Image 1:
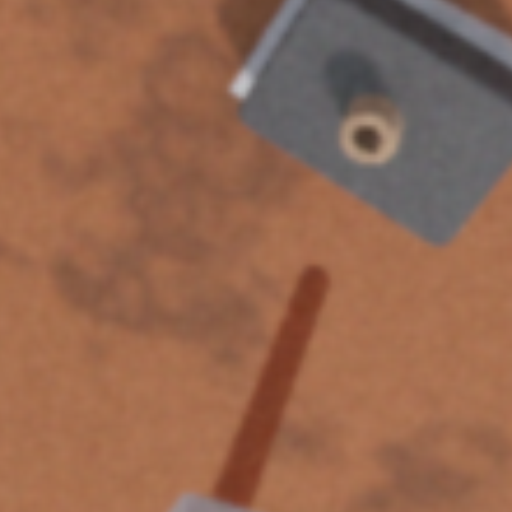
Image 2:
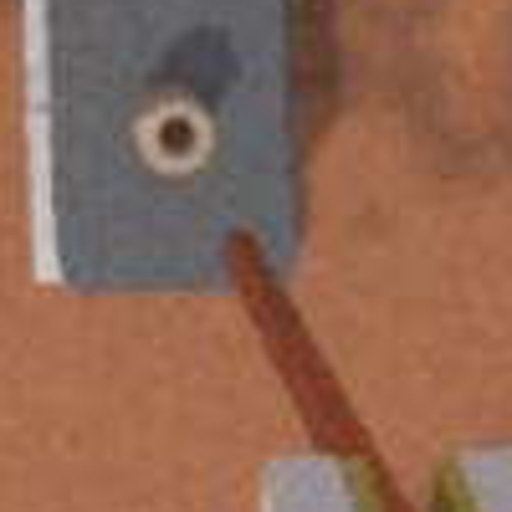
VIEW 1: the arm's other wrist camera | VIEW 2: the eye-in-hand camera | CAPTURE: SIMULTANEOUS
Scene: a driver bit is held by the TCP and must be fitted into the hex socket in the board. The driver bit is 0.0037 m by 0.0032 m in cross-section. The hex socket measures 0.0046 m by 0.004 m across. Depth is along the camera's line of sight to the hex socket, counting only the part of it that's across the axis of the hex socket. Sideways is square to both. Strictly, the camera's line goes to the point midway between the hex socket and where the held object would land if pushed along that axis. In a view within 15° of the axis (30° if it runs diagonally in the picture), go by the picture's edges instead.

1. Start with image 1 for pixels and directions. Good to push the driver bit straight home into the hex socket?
Yes. It's lined up and straight, so slide it straight in.
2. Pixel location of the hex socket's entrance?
(366, 139)
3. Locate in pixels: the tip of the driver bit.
(315, 276)
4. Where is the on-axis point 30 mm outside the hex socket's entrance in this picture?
(319, 270)
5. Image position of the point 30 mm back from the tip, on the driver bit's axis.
(241, 472)
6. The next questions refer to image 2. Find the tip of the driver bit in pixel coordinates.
(239, 250)
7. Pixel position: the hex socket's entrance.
(177, 136)
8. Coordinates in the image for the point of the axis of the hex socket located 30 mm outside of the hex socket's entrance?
(235, 246)
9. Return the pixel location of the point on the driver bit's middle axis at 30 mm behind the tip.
(340, 438)
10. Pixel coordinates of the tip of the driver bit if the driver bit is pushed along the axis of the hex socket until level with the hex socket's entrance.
(177, 134)
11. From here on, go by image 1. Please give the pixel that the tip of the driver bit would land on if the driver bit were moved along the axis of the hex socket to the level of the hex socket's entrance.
(366, 138)
